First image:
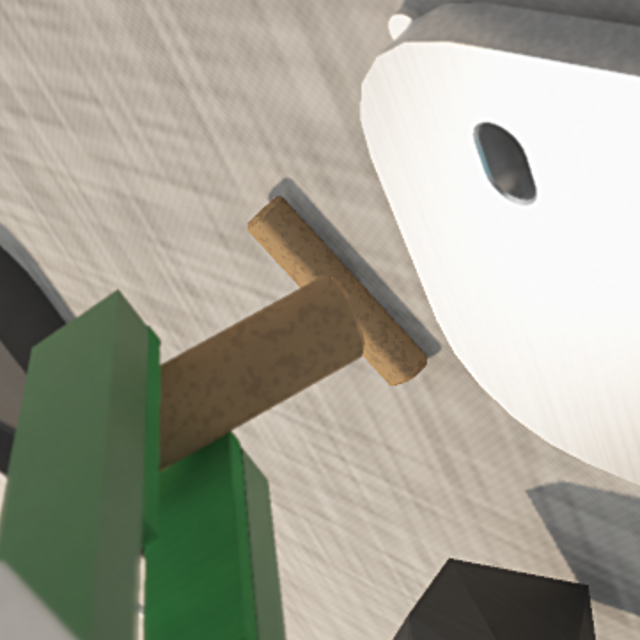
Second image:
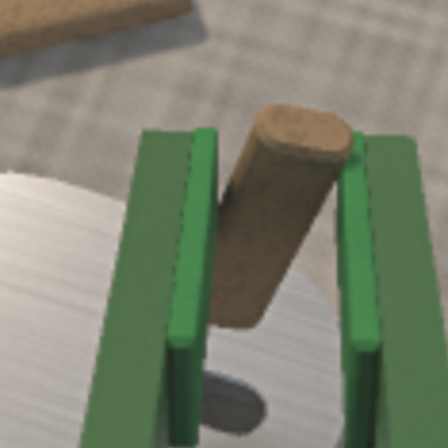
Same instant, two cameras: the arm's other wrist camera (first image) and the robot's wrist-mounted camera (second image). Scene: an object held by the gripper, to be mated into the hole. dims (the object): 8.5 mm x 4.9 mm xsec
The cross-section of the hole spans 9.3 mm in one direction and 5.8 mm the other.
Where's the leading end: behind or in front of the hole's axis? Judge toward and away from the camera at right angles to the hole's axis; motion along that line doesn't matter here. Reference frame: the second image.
behind
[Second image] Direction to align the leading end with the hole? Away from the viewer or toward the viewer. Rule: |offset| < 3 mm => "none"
none
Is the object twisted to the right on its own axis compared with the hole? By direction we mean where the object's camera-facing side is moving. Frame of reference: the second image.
yes
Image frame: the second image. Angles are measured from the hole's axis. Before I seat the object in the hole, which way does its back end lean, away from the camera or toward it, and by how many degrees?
Away from the camera, by 4 degrees.
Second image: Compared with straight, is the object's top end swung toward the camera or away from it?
The top end is swung away from the camera.
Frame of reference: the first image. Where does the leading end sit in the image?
(346, 314)
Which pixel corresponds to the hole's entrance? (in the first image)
(505, 164)
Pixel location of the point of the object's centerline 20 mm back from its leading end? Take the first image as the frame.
(163, 416)
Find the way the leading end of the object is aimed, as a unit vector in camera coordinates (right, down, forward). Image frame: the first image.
[0.85, -0.49, 0.20]
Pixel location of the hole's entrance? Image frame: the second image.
(223, 404)
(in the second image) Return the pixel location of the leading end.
(220, 308)
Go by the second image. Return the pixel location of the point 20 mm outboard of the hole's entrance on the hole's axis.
(218, 331)
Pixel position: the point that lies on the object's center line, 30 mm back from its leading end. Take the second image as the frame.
(307, 128)
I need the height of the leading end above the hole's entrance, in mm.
21 mm
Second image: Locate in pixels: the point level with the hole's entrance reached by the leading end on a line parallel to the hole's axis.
(225, 387)
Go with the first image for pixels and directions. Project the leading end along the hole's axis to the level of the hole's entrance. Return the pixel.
(490, 164)
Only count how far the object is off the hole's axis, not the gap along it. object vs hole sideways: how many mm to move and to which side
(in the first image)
1 mm, right
